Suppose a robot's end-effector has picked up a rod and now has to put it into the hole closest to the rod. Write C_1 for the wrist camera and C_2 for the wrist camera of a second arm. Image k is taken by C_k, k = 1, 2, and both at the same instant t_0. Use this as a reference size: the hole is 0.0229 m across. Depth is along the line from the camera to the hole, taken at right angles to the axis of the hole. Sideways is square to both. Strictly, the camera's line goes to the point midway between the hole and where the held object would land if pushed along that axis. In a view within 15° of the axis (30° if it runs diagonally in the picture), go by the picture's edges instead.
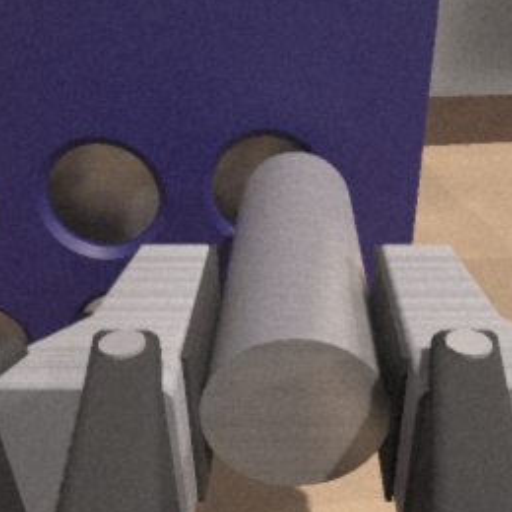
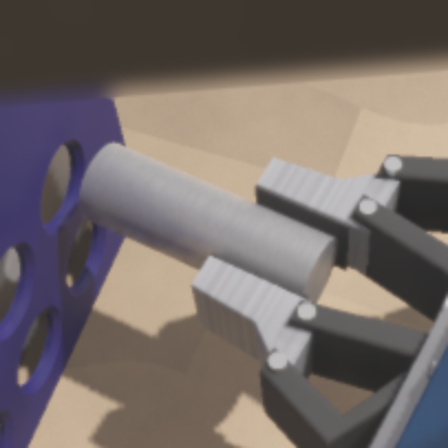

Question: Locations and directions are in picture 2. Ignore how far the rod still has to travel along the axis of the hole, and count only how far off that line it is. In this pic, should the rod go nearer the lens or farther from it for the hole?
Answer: Nearer
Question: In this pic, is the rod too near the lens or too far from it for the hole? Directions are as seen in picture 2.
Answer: Too far
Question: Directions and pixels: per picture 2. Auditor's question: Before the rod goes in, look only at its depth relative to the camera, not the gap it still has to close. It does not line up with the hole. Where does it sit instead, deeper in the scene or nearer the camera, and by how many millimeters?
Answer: Deeper in the scene, 3 mm
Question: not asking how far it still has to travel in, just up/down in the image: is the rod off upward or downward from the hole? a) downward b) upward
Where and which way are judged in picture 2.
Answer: b
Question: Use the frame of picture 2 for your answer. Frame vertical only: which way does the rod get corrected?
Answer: Toward the bottom
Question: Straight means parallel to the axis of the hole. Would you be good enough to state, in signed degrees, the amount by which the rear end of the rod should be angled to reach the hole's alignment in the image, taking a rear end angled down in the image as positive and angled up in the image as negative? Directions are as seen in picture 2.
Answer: -8°
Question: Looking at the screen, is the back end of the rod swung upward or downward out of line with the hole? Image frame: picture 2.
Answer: downward
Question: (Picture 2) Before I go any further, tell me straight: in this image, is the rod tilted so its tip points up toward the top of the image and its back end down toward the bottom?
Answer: Yes
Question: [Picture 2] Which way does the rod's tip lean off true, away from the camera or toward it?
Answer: Away
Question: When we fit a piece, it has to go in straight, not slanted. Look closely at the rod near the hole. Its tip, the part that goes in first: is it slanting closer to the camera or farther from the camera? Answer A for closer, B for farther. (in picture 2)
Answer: B
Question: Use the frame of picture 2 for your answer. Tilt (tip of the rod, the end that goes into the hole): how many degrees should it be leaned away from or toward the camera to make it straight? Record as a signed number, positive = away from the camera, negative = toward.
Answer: -5°
